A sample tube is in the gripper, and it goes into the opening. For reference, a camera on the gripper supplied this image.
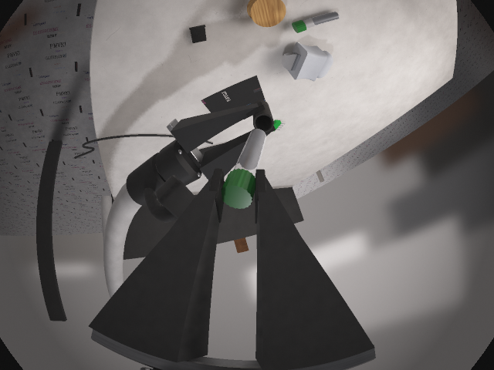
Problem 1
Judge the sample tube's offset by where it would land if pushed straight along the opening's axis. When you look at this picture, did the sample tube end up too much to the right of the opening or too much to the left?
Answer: left

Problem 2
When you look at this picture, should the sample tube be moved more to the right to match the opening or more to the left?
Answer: right

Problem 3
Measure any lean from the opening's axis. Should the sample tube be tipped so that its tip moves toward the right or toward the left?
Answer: Its tip should move toward the left.
